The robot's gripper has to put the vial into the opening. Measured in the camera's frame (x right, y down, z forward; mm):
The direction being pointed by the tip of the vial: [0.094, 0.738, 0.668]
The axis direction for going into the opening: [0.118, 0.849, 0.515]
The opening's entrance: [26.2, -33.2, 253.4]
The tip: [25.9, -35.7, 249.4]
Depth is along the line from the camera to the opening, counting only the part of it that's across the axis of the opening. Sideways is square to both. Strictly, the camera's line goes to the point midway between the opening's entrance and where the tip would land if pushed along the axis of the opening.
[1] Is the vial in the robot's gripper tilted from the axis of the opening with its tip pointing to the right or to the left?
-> left
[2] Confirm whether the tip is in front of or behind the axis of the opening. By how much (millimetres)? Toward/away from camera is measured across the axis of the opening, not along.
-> 2.1 mm in front
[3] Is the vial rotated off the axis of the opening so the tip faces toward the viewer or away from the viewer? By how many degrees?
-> 11 deg away
